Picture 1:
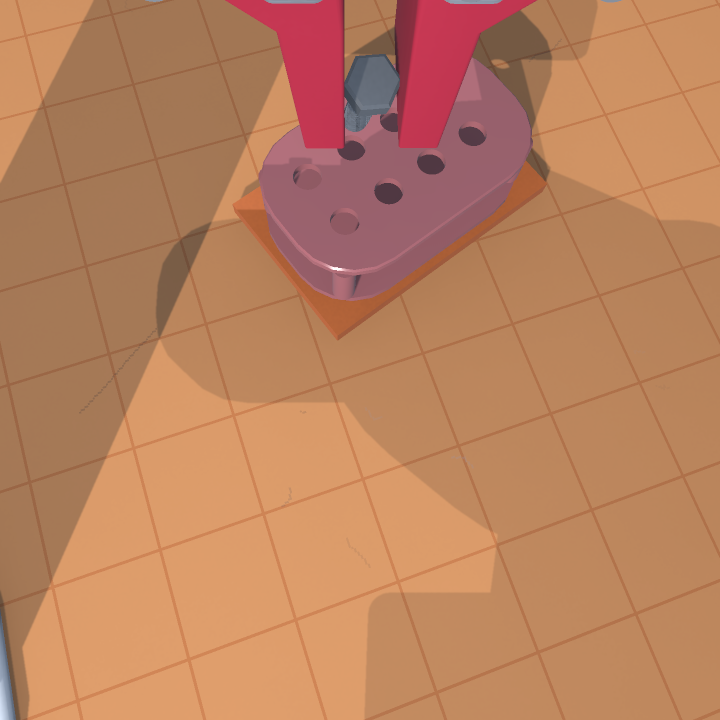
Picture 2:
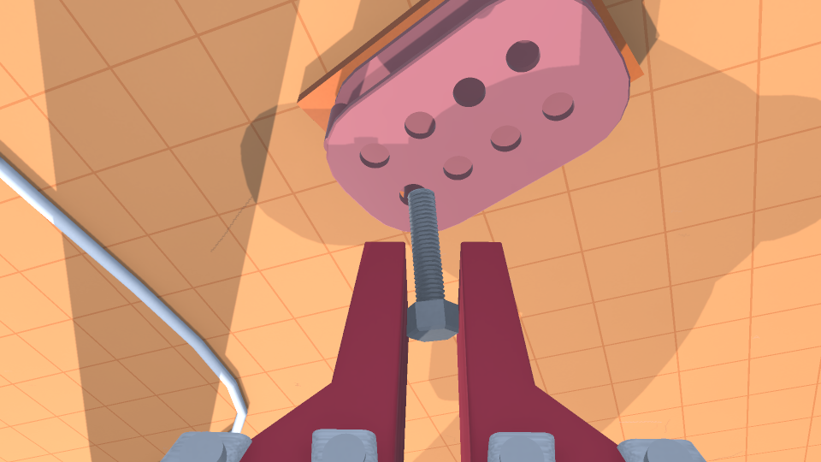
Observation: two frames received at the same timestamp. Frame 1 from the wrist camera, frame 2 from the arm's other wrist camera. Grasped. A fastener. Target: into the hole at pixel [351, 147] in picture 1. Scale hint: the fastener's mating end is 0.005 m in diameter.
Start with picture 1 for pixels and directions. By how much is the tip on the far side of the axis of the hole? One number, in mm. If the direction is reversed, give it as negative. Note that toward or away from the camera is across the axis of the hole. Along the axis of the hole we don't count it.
-4.4

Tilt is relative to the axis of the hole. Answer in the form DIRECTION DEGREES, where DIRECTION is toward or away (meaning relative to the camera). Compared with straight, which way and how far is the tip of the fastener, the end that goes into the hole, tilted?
away 23

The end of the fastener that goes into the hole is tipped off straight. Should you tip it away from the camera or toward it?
toward

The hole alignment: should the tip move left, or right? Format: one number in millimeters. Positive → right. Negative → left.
-0.4

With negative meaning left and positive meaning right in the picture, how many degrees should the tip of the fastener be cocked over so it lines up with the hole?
6°
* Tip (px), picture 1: [354, 118]
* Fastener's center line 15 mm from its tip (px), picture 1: [364, 99]
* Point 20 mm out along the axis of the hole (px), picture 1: [354, 85]
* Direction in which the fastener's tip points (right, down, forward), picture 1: [-0.12, -0.14, 0.98]
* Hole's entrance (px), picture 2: [420, 125]
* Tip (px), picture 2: [421, 194]
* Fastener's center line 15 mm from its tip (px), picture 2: [428, 272]
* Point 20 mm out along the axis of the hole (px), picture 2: [420, 188]
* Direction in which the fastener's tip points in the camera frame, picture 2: [-0.07, -0.90, 0.43]
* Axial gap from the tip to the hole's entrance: 16.2 mm
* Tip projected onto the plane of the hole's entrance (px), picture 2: [420, 144]
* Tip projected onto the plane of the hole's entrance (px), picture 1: [352, 166]

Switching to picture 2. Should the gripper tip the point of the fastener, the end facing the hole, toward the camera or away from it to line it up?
Away from it

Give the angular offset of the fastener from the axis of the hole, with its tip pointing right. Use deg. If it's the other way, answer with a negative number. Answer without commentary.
-5
